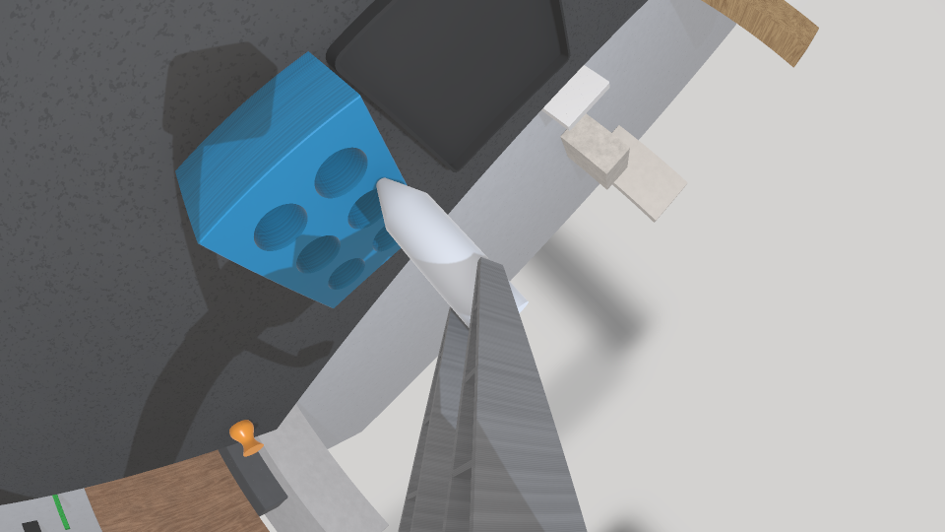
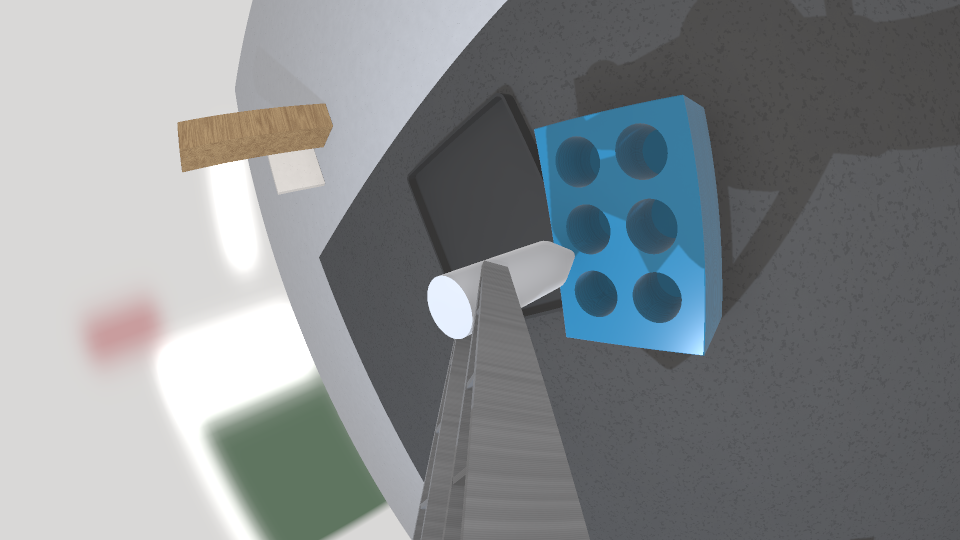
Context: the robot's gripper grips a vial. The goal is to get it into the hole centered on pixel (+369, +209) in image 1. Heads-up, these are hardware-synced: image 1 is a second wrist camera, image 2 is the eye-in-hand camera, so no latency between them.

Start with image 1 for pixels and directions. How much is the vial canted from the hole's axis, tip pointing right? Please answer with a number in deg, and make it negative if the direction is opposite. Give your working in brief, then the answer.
Tip at (381,183)
50 mm back along its center line: (445,255)
If it were straight, that would be at (447,252)
The difference has a component of 2.9 px left
At about 2.34 px/mm, that's 2.9 / 2.34 = 1.2 mm
Its rear end leans asin(1.2 / 50) = 1° that way, so its tip points right
Final answer: +1

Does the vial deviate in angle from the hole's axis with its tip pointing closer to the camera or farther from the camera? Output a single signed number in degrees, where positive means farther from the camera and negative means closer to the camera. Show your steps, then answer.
If it were straight, the vial would be seen about 54° from end-on
It's seen about 55° from end-on
Its rear end leans 55 - 54 = 1° farther from the camera, so its tip points closer to the camera
Final answer: -1

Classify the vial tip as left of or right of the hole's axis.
Right

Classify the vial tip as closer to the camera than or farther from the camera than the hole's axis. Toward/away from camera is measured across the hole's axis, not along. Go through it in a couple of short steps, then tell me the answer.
Image 1: tip at (381,183), hole at (369,209)
Image 2: tip at (569,255), hole at (587,229)
Let g be the gap along the axis, d the offset away from image 1's camera, and s the offset to the right in image 1
s ≈ 13.2 mm
In image 1 it looks -6.0 mm out along the axis: 0.83 g + 0.56 d - 0.02 s = -6.0
In image 2 it looks 9.6 mm across the axis (down is positive): -0.98 d - 0.21 s = 9.6
Solving: g = 1.6 mm, d = -12.6 mm
Final answer: Closer

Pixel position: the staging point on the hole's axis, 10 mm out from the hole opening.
(380,221)

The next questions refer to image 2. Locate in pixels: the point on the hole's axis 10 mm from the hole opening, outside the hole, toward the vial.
(578,233)

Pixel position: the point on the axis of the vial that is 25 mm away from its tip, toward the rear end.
(544,266)

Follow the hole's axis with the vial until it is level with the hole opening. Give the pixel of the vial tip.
(571,254)

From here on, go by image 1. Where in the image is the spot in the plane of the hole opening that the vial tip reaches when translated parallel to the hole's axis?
(379,180)

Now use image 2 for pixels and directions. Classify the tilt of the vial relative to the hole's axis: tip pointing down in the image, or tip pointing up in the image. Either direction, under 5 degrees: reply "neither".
neither
